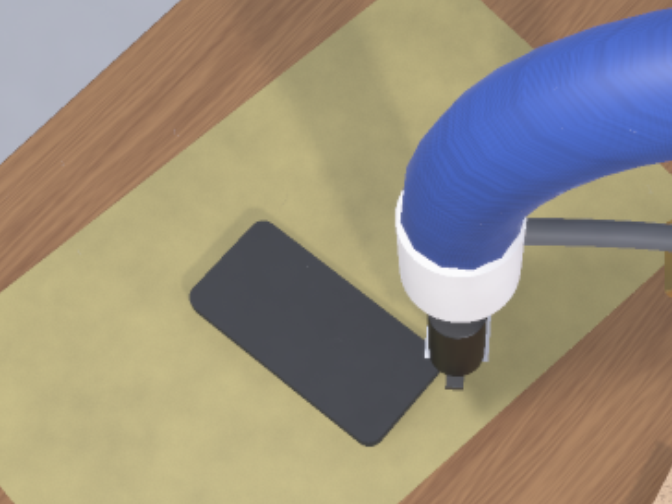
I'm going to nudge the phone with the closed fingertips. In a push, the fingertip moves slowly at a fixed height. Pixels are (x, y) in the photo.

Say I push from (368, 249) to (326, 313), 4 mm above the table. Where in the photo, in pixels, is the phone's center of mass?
(315, 330)

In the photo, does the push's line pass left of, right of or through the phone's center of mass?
Through it

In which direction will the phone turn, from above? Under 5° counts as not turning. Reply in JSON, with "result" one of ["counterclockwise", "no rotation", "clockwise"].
{"result": "no rotation"}
